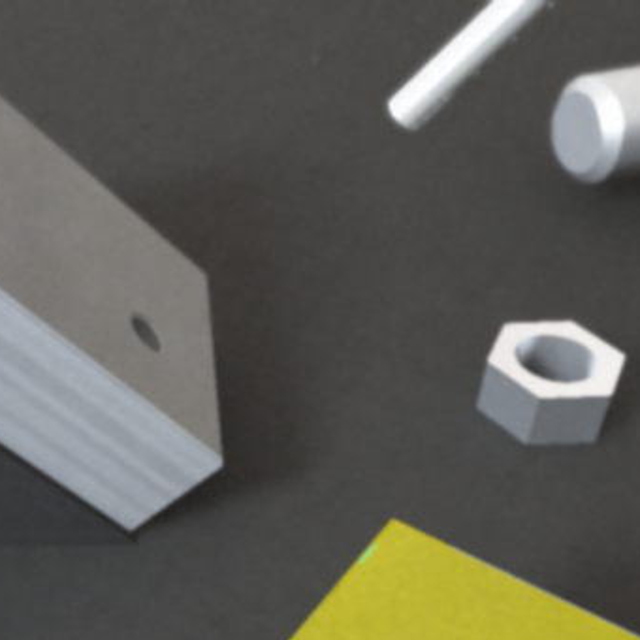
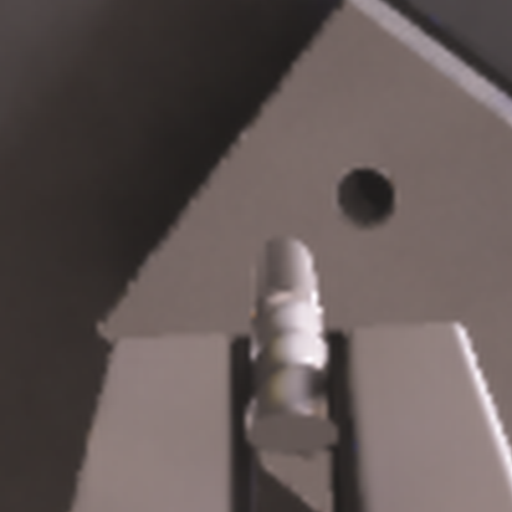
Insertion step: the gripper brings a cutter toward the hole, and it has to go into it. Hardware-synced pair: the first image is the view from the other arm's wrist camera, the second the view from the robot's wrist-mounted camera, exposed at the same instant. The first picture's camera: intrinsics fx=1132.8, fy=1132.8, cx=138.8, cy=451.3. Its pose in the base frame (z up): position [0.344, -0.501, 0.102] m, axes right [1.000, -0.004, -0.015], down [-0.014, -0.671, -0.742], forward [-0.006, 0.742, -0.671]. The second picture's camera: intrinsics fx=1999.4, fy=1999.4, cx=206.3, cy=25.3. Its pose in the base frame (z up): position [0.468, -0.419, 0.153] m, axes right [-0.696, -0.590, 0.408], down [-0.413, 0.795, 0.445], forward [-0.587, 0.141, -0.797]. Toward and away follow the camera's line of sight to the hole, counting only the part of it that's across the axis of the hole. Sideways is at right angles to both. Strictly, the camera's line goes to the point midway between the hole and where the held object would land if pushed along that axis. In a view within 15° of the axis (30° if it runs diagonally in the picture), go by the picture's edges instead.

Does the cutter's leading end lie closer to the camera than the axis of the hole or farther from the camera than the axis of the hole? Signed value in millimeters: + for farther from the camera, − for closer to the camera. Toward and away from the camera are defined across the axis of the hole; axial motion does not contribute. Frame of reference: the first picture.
1.3

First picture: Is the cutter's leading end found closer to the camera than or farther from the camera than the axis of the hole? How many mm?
farther, 1.3 mm

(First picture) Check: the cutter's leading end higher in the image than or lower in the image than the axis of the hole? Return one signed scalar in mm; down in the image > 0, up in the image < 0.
-0.7

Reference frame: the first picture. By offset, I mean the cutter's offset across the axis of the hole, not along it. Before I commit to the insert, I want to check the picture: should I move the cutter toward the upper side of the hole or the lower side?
Move it toward the lower side in the picture.

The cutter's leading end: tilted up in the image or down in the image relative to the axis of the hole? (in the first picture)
down

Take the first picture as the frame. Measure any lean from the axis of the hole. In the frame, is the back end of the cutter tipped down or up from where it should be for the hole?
up

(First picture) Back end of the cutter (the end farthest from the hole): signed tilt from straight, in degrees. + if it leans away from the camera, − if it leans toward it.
-10°
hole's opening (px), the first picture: (148, 332)
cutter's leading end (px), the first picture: (400, 117)
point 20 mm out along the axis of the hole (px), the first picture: (274, 229)
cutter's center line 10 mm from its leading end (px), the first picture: (474, 48)
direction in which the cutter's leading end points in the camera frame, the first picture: [-0.60, 0.51, 0.62]
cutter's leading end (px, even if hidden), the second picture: (283, 264)
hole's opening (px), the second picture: (364, 196)
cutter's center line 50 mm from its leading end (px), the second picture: (289, 396)
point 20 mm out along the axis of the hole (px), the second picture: (331, 221)
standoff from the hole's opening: 37.8 mm
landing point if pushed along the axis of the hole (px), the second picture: (355, 208)
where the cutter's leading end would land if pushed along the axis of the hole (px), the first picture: (148, 325)
